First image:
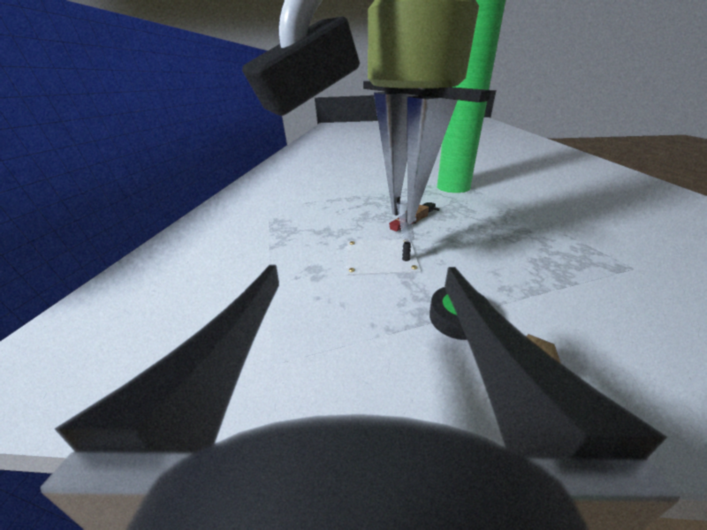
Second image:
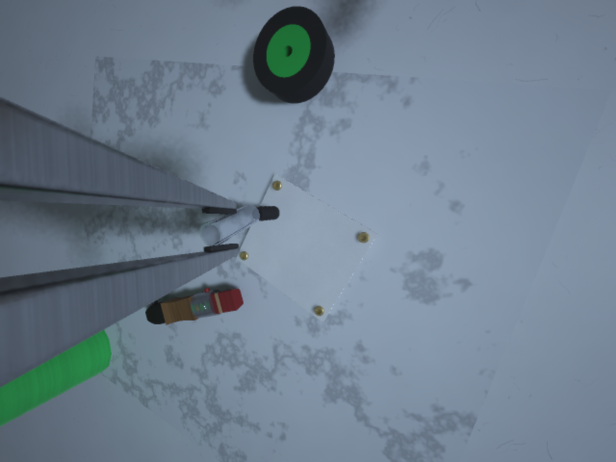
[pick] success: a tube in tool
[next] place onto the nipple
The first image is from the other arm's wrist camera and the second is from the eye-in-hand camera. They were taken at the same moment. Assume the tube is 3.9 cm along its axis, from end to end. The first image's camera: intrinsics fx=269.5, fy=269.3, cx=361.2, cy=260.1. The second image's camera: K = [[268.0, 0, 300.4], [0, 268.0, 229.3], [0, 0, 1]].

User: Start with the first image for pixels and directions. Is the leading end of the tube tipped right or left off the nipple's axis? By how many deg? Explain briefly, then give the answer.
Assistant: Leading end at (409,239)
30 mm back along its center line: (404,211)
If it were straight, that would be at (410,211)
The difference has a component of 6.8 px left
At about 1.06 px/mm, that's 6.8 / 1.06 = 6.4 mm
Its tail end leans asin(6.4 / 30) = 12° that way, so its leading end points right
So: right, 12 degrees

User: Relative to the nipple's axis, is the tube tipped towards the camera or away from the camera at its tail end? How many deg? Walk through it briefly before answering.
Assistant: If it were straight, the tube would be seen about 61° from end-on
It's seen about 65° from end-on
Its tail end leans 65 - 61 = 4° away from the camera, so its leading end points towards the camera
So: away, 4 degrees

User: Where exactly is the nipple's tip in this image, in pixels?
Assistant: (407,242)

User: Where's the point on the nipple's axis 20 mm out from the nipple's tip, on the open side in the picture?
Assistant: (408,225)

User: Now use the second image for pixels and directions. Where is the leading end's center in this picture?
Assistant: (250,214)

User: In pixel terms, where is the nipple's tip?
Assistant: (257,213)

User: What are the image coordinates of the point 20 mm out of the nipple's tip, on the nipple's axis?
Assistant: (236,215)

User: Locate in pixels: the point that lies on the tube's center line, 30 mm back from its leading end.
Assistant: (222,228)

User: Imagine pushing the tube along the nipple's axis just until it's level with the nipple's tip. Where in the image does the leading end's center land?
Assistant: (253,214)

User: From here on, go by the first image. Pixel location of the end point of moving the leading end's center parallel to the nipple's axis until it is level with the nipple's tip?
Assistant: (408,242)

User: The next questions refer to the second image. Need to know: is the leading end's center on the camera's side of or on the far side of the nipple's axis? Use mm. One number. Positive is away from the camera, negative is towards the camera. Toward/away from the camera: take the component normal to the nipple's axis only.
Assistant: 2.3

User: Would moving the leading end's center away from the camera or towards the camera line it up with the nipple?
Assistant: towards
